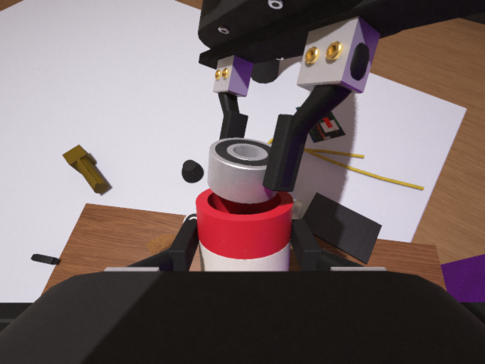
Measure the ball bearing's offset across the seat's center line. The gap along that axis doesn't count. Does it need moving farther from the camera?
No.

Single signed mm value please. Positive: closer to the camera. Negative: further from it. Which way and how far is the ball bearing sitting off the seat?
-4.4

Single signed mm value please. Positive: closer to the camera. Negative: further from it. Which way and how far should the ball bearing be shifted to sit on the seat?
4.4

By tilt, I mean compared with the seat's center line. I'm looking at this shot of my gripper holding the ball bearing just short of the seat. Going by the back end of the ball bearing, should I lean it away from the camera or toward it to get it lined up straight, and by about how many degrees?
Away from the camera, 11.2°

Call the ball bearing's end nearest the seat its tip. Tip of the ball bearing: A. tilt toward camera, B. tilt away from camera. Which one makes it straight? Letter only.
A

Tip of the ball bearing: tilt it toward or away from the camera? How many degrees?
Toward, 11.2°

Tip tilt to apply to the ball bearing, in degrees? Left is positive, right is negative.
-7.5°
